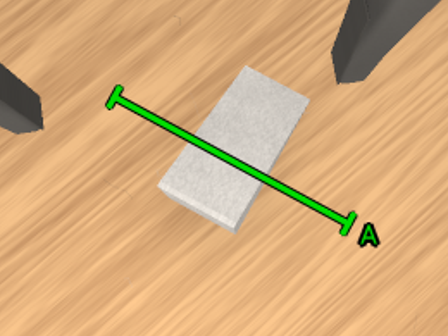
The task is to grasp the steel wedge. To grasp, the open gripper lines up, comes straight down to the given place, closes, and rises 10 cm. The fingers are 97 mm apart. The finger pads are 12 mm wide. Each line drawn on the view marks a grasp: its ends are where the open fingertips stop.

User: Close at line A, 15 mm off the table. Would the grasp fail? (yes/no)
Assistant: no
